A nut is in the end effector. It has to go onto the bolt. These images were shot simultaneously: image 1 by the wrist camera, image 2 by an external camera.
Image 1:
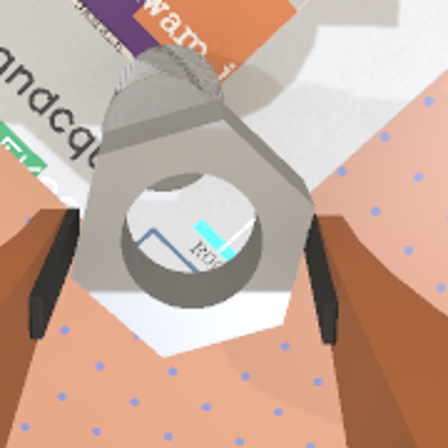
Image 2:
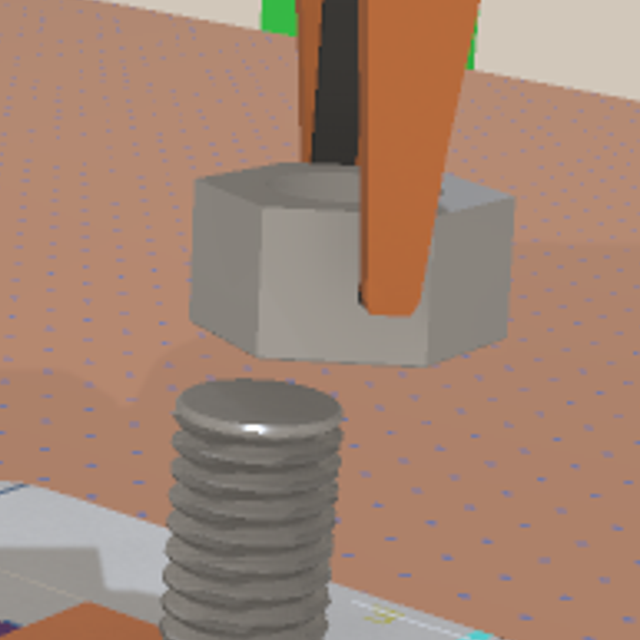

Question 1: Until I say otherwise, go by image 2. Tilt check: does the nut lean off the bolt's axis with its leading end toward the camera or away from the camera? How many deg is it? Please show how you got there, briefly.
If it were straight, the nut would be seen about 75° from end-on
It's seen about 77° from end-on
Its back end leans 77 - 75 = 2° away from the camera, so its leading end points toward the camera
=> Toward, 2 deg

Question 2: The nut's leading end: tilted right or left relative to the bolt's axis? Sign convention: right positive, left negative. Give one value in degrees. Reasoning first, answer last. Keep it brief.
Leading end at [347, 331]
10 mm back along its center line: [353, 225]
If it were straight, that would be at [356, 226]
The difference has a component of 3.5 px left
At about 10.86 px/mm, that's 3.5 / 10.86 = 0.3 mm
Its back end leans asin(0.3 / 10) = 2° that way, so its leading end points right
=> +2

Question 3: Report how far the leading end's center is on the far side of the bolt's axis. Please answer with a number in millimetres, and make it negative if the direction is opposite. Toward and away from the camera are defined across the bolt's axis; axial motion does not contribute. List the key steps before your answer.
Image 2: leading end at [347, 331], bolt at [260, 401]
Image 1: leading end at [191, 211], bolt at [161, 135]
Let g be the gap along the axis, d the offset away from image 2's camera, and s the offset to the right in image 2
s ≈ 7.5 mm
In image 2 it looks 7.0 mm out along the axis: 0.96 g + 0.29 d - 0.01 s = 7.0
In image 1 it looks 5.7 mm across the axis (right is positive): 1.0 d + 0.03 s = 5.7
Solving: g = 5.7 mm, d = 5.5 mm
=> +5.5

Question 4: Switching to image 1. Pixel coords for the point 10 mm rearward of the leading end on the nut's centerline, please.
[191, 233]

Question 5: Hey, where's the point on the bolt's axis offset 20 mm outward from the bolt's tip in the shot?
[152, 176]

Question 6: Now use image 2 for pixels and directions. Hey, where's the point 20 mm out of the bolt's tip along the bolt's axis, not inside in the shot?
[276, 186]

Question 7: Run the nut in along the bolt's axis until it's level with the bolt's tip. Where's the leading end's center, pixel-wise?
[343, 390]

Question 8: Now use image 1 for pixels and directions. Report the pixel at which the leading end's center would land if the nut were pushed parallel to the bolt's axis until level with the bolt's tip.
[192, 198]
